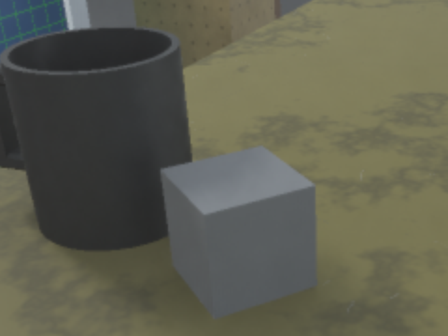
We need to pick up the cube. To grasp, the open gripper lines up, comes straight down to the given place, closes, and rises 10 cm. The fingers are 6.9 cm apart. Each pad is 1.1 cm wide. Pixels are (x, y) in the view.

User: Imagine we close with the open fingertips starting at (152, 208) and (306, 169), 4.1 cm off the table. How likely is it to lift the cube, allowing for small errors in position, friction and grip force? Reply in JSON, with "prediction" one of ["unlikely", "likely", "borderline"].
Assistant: {"prediction": "likely"}
